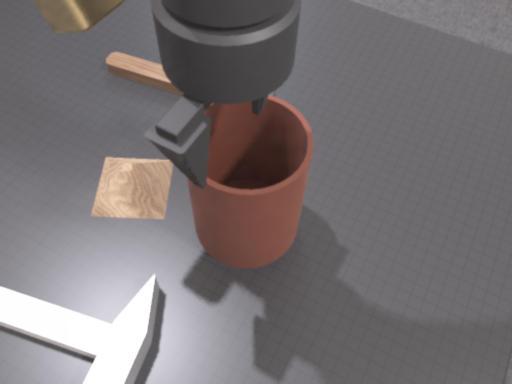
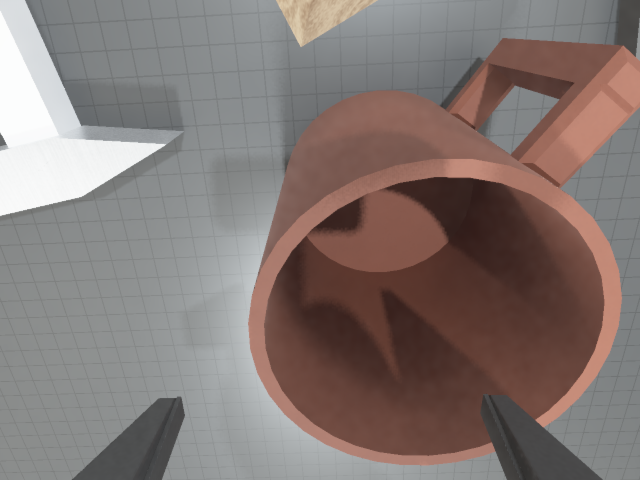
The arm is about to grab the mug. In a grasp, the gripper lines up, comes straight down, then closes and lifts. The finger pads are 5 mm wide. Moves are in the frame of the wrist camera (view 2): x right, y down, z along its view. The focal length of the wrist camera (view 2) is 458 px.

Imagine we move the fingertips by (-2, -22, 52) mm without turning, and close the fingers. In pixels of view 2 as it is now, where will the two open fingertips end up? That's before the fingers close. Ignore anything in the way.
(228, 270) and (414, 267)

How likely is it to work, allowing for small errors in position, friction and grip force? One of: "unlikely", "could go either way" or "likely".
likely
